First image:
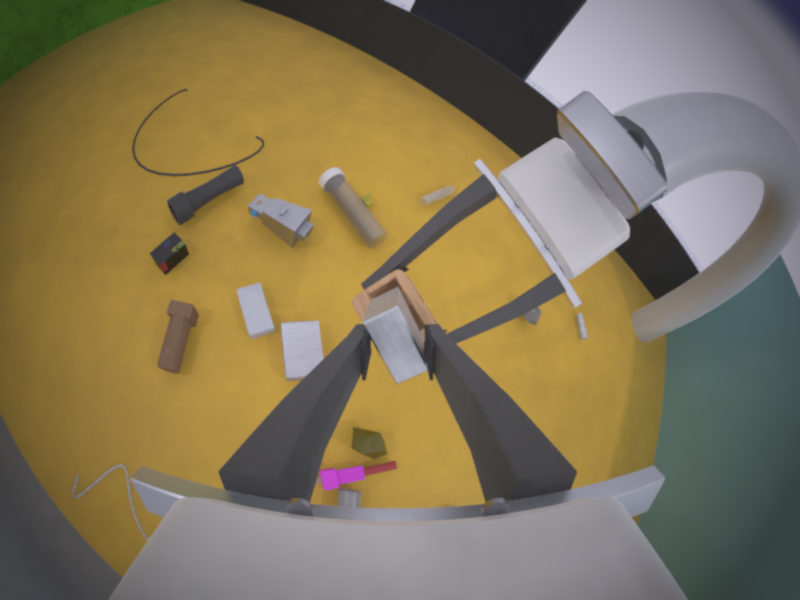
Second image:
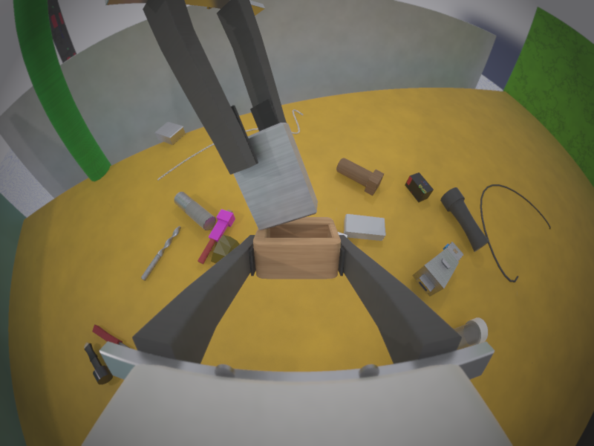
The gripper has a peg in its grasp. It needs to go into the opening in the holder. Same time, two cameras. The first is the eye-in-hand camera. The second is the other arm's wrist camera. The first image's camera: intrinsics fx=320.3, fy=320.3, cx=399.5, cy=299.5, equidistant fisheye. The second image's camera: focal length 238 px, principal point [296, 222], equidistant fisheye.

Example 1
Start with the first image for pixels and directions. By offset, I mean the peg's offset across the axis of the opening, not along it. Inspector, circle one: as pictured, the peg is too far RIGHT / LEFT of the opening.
Right

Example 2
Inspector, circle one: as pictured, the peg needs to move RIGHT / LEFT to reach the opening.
Left

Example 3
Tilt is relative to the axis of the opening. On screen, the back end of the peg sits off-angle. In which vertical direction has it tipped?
Down

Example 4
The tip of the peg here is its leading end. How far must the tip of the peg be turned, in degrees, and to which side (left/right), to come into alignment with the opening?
11 degrees, right

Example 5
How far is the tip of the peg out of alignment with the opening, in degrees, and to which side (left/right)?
11 degrees, left

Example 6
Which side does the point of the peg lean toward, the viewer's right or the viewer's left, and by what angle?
The viewer's left, 11°

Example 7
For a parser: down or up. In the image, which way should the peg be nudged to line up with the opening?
up

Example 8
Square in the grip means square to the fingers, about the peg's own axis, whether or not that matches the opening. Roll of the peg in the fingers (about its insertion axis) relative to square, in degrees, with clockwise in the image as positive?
-26°

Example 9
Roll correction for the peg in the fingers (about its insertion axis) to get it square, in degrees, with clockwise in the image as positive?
26°

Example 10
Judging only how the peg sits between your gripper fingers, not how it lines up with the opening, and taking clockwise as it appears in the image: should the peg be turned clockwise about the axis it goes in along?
Yes

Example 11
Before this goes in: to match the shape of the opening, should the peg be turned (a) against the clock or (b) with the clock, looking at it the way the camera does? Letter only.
a

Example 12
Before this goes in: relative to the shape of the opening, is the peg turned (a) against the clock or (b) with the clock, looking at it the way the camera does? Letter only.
b
